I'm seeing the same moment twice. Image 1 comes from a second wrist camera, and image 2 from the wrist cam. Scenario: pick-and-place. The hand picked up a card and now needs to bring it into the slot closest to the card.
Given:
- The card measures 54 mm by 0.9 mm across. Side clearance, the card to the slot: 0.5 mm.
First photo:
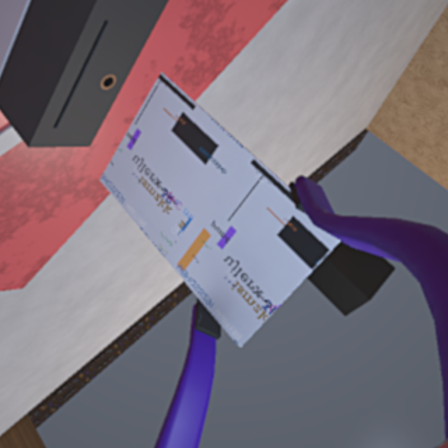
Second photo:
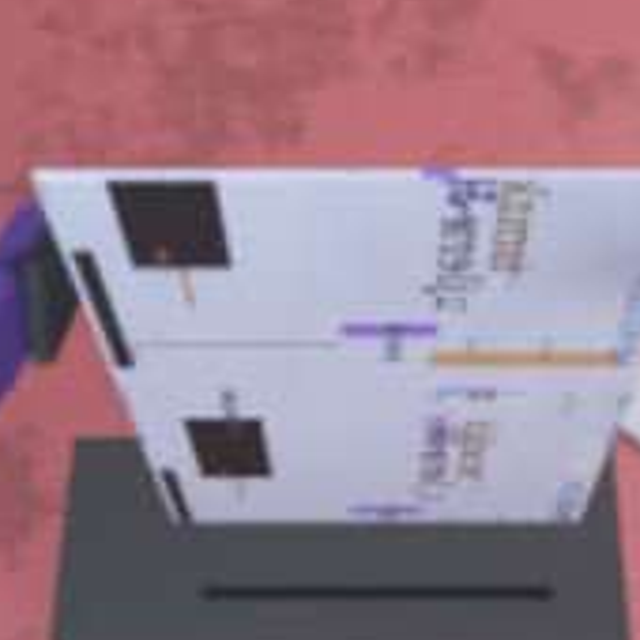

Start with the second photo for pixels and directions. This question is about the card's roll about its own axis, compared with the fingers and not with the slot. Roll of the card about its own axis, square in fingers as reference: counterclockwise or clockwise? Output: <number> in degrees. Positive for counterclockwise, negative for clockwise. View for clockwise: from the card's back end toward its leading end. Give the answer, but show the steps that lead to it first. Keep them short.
Across its leading end, its midline runs from [185, 518] to [567, 518]
Square in the fingers, that would run from [185, 518] to [567, 518]
So it's rolled about 0°
Answer: 0
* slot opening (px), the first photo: [79, 77]
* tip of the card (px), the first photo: [128, 129]
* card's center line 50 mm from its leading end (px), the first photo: [212, 216]
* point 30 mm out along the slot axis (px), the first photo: [119, 118]
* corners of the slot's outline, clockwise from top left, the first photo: [104, 21], [108, 22], [57, 126], [54, 126]
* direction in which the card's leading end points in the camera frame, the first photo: [-0.68, -0.64, 0.37]
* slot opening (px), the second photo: [376, 591]
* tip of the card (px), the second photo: [376, 518]
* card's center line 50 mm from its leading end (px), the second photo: [376, 363]
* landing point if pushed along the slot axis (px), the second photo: [376, 591]
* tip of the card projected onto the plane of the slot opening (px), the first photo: [79, 77]
